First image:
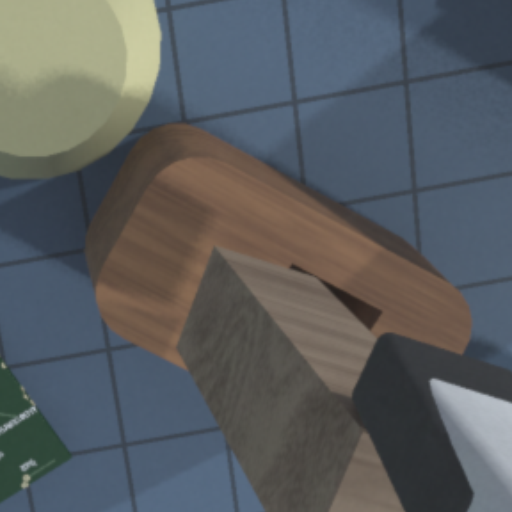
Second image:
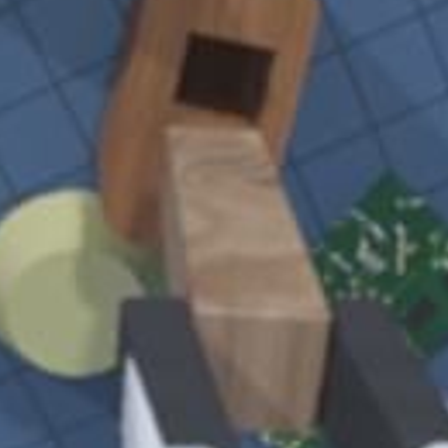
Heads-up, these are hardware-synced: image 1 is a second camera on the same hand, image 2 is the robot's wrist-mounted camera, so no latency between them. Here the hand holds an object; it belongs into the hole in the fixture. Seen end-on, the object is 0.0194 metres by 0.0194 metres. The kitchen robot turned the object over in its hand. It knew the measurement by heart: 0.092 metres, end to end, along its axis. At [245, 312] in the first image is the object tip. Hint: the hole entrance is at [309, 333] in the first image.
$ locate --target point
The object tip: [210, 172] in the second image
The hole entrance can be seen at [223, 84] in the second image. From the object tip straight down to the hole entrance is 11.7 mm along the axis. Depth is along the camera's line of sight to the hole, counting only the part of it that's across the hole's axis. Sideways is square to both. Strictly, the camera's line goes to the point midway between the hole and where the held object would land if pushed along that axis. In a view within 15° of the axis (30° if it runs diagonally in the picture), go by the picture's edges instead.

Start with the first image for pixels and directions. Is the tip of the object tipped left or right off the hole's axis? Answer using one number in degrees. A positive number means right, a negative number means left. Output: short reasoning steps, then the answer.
Tip at [245, 312]
50 mm back along its center line: [315, 405]
If it were straight, that would be at [301, 415]
The difference has a component of 17.3 px right
At about 6.96 px/mm, that's 17.3 / 6.96 = 2.5 mm
Its tail end leans asin(2.5 / 50) = 3° that way, so its tip points left
So: -3

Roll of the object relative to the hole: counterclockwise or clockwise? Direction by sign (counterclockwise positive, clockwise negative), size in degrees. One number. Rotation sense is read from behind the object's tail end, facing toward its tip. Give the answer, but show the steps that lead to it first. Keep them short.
Across its tip, its midline runs from [226, 360] to [264, 263]
Matched to the hole, that would run from [218, 356] to [272, 266]
So it's rolled about 10° counterclockwise
So: 10

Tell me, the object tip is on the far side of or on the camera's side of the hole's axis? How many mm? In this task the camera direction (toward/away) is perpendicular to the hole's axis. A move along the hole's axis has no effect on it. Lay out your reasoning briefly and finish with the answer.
The first image: tip at [245, 312], hole at [309, 333]
The second image: tip at [210, 172], hole at [223, 84]
Let g be the gap along the axis, d the offset away from the first image's camera, and s the offset to the right in the first image
s ≈ -7.9 mm
In the first image it looks -9.2 mm out along the axis: 0.38 g + 0.93 d + 0.03 s = -9.2
In the second image it looks 15.7 mm out along the axis: 0.3 g - 0.36 d - 0.88 s = 15.7
Solving: g = 11.8 mm, d = -14.5 mm
So: Camera's side, 14.5 mm
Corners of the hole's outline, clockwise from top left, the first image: [292, 263], [383, 311], [325, 400], [236, 355]
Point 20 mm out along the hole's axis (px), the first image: [332, 369]
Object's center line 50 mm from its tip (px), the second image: [231, 262]
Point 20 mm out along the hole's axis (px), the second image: [235, 111]
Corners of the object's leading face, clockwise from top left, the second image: [168, 128], [257, 132], [249, 216], [163, 212]
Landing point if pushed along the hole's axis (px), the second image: [203, 154]
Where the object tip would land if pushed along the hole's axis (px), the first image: [234, 292]
